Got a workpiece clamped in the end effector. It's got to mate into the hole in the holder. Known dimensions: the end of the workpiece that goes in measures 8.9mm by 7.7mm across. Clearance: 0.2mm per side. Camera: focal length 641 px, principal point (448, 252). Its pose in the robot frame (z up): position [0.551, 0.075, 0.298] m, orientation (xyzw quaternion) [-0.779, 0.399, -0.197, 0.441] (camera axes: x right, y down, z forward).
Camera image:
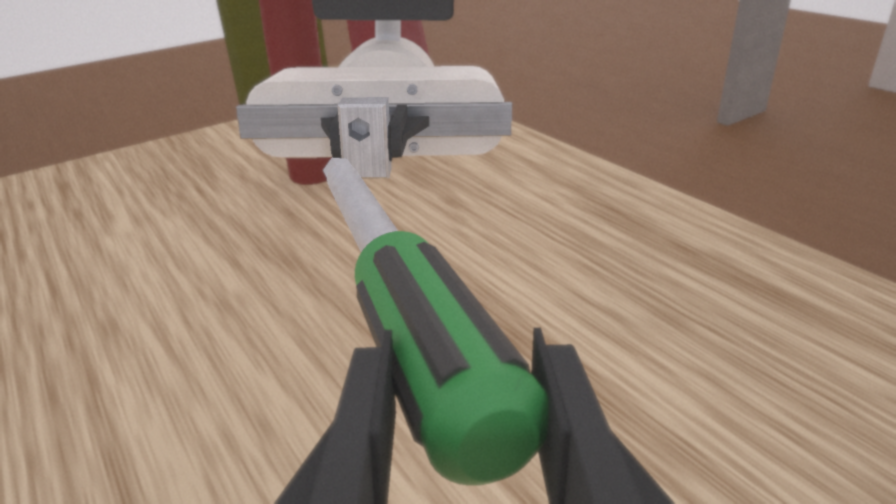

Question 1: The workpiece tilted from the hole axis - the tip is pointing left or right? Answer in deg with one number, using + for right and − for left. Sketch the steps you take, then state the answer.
Tip at (338, 170)
50 mm back along its center line: (370, 225)
If it were straight, that would be at (305, 233)
The difference has a component of 63.2 px right
At about 4.51 px/mm, that's 63.2 / 4.51 = 14.0 mm
Its rear end leans asin(14.0 / 50) = 16° that way, so its tip points left
Answer: -16
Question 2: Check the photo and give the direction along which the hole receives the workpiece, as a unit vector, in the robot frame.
[0.77, 0.61, -0.16]
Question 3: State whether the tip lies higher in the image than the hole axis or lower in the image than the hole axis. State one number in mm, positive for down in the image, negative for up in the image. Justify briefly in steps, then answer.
Tip at (338, 170), hole at (358, 129)
Gap along the axis ≈ 60.2 mm
Pushed straight in, it lands at (360, 126)
Its miss has a component of 2.9 px up in the image
Scale that way ≈ 2.63 px/mm
Offset = 2.9 / 2.63 = 1.1 mm
Answer: -1.1
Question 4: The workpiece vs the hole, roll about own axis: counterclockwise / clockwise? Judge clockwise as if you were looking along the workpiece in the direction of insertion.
Counterclockwise
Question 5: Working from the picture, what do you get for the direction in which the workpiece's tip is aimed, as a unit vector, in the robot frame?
[0.57, 0.81, -0.16]
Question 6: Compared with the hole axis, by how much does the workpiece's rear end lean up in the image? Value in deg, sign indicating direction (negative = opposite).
1
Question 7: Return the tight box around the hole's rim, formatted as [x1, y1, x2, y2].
[348, 118, 369, 141]
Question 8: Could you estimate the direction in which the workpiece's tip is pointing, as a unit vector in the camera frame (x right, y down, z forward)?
[-0.29, -0.36, 0.89]
